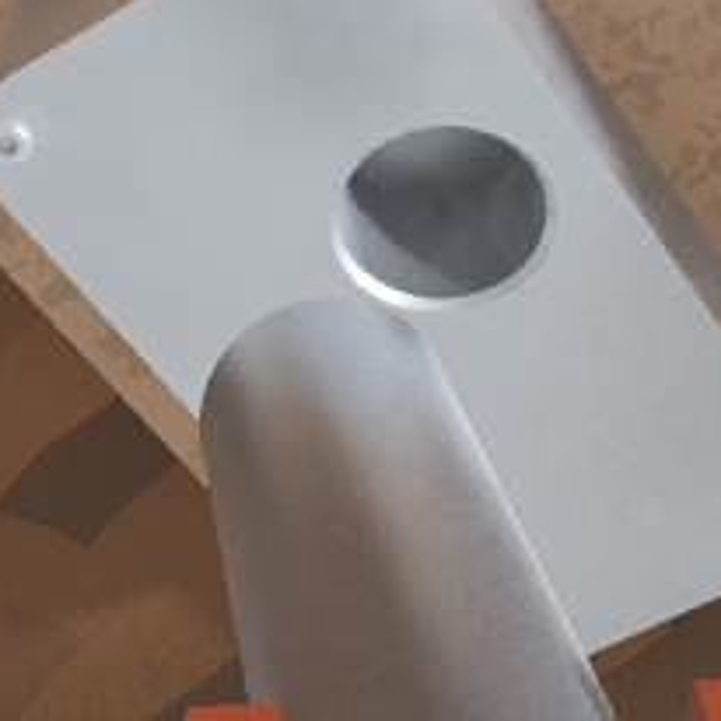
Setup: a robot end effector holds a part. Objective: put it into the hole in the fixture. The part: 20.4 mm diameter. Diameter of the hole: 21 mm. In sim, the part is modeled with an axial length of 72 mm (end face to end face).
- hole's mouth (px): [443, 221]
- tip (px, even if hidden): [319, 401]
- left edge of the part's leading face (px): [221, 415]
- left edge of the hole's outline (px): [338, 226]
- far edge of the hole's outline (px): [445, 304]
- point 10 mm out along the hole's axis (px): [449, 286]
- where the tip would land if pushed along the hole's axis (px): [321, 189]
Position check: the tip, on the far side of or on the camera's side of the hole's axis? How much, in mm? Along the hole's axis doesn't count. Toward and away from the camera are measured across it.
camera's side, 4.6 mm
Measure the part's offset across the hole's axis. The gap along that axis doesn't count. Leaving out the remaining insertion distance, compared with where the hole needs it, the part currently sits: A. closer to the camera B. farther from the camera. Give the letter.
A
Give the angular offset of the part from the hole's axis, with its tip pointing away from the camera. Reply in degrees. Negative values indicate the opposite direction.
13
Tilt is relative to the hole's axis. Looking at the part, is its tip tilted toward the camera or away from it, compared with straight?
away
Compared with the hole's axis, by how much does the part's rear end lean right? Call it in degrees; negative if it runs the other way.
11
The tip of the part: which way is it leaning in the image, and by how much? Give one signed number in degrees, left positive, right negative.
11°
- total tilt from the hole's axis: 17 degrees
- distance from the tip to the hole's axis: 12.8 mm
